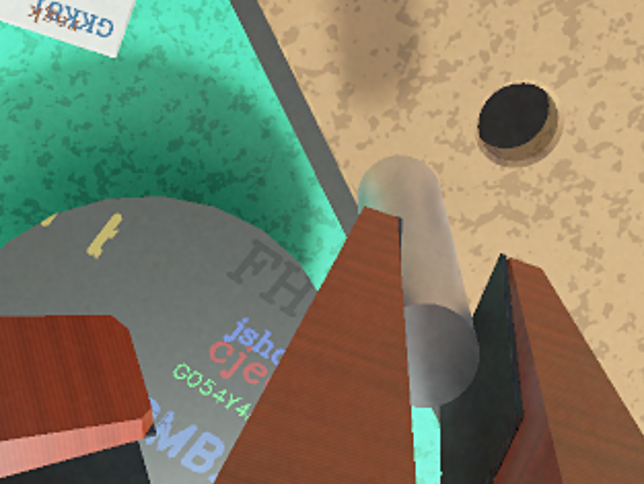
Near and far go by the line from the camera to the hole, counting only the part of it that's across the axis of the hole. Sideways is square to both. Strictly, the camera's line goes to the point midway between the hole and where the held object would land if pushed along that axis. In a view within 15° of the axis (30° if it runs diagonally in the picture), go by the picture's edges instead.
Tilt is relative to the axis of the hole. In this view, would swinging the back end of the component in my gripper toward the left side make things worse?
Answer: Yes
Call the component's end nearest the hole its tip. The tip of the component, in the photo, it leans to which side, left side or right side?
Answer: right
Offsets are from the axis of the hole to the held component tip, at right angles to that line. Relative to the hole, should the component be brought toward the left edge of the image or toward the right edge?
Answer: It should be brought toward the right edge.
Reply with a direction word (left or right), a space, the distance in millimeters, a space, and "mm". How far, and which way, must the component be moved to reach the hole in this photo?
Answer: right 16.3 mm
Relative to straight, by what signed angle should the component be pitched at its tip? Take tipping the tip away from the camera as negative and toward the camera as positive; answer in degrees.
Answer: +10.9°
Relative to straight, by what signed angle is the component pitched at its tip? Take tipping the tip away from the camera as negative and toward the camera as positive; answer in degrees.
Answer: -10.9°
